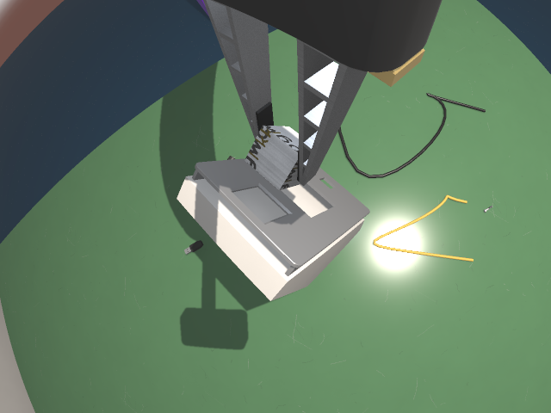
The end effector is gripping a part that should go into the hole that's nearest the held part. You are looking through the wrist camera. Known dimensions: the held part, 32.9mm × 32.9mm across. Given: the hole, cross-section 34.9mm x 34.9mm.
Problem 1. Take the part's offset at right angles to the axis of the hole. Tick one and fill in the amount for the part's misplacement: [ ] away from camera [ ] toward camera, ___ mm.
Toward camera, 4.1 mm

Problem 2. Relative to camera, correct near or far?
Far

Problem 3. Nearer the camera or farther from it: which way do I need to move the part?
Farther from it.

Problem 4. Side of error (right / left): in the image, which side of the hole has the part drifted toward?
Left

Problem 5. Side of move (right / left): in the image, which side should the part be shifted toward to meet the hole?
Right
